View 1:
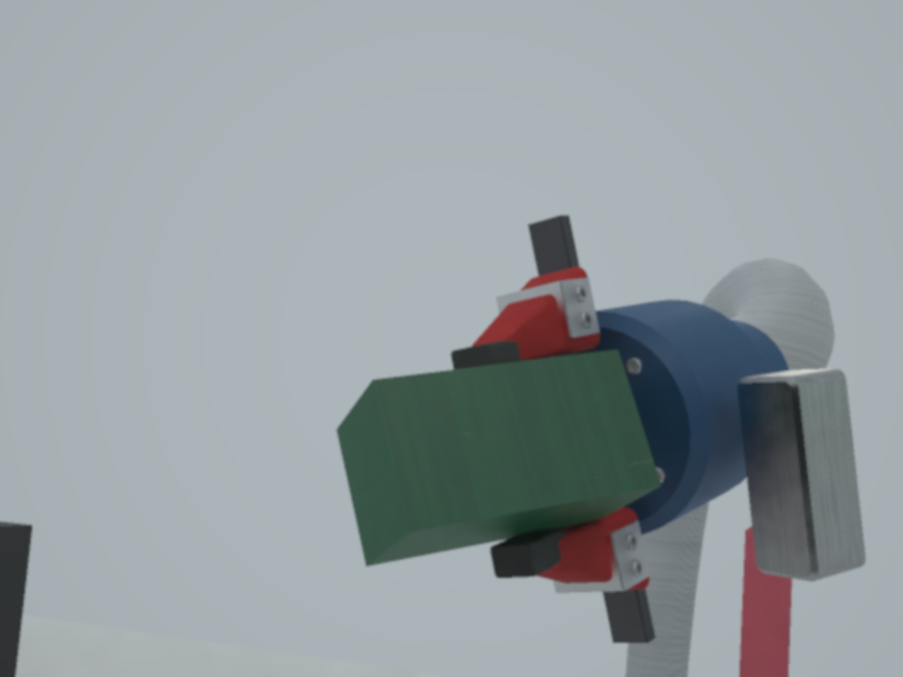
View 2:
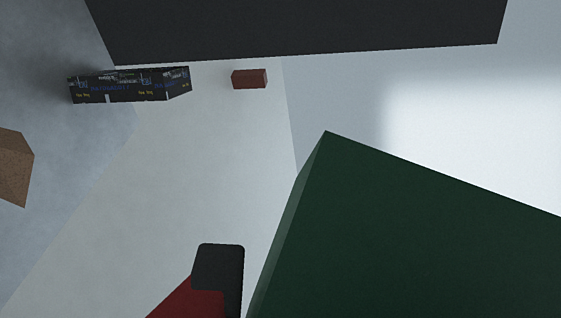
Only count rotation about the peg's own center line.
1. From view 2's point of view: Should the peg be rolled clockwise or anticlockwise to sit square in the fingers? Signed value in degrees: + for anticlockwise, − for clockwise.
+17
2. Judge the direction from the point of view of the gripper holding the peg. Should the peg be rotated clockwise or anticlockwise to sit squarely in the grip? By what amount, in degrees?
Anticlockwise, 17 degrees
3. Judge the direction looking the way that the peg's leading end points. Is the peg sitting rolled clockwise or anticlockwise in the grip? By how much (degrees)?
Clockwise, 17 degrees
